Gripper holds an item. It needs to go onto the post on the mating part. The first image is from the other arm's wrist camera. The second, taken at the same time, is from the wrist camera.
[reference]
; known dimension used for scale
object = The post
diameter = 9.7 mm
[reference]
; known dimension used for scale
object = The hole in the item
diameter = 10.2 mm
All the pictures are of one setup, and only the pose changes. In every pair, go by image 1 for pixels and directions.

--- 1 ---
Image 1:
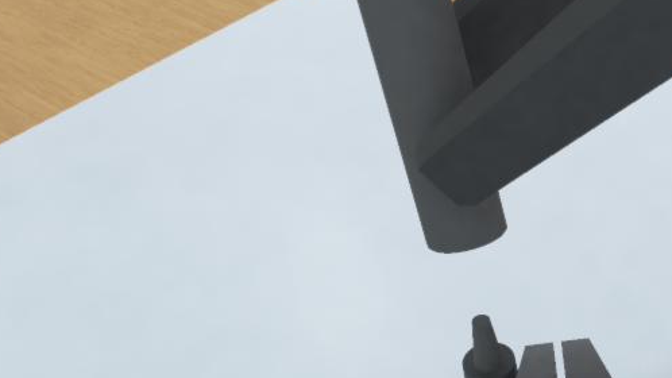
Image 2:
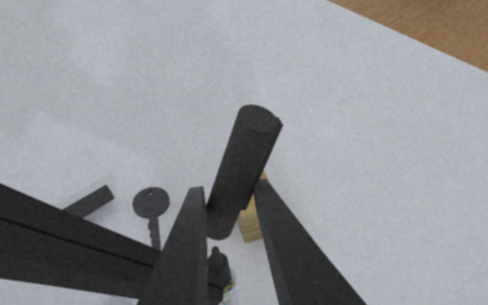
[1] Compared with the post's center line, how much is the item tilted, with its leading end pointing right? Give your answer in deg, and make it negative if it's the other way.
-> 3.9

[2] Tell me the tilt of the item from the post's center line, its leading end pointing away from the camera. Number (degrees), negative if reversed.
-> -19.0
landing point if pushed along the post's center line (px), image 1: (482, 312)
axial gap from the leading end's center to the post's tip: 15.5 mm

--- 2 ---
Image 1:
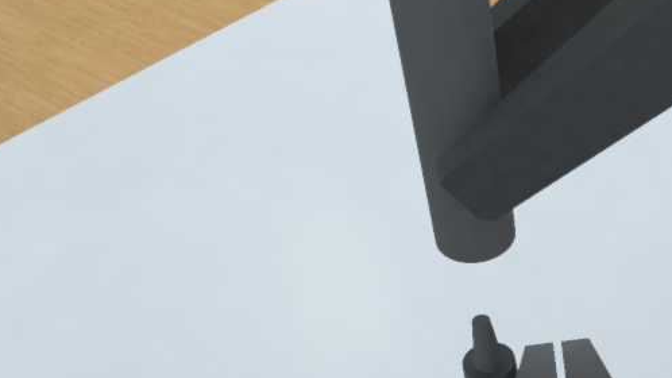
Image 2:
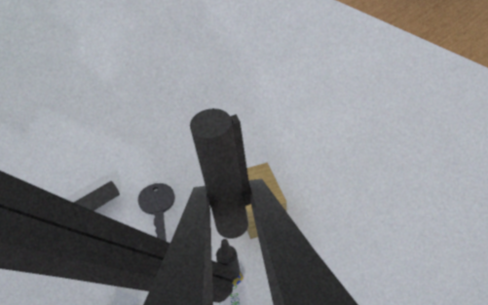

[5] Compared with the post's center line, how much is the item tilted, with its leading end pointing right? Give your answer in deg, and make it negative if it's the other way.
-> -1.2

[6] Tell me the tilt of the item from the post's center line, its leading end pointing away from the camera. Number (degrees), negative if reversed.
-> 2.6
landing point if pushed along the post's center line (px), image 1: (487, 301)
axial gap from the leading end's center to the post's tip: 13.4 mm

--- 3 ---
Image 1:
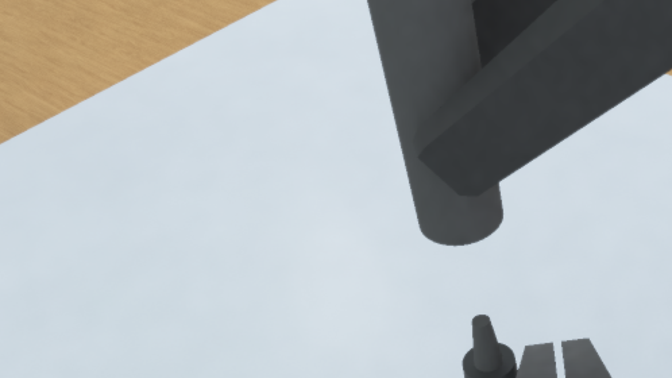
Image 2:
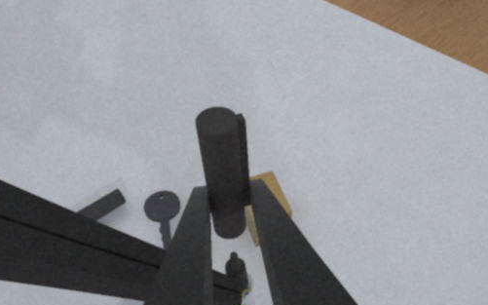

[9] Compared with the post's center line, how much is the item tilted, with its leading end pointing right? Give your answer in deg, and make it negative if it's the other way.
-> 0.0

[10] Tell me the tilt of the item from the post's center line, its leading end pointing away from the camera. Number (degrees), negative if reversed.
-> 0.0
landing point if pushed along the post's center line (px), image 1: (480, 320)
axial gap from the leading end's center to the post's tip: 20.1 mm

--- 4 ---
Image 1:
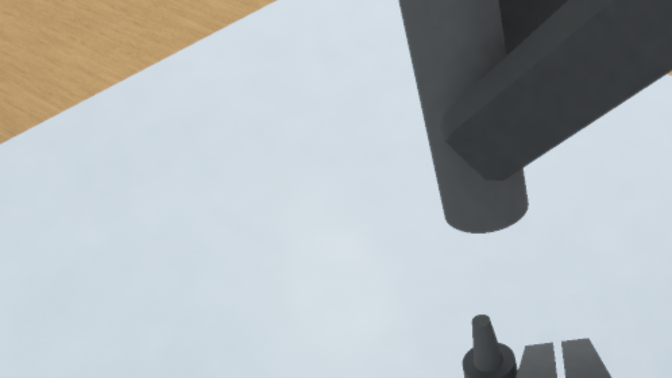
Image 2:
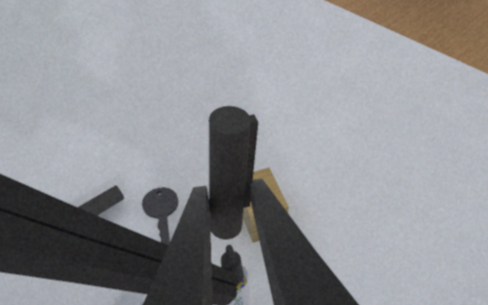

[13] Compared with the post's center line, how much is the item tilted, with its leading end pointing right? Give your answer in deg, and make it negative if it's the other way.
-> 0.5

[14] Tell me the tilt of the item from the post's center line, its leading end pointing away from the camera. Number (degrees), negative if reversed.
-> -6.0
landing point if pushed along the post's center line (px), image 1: (504, 314)
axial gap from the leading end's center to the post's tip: 20.6 mm
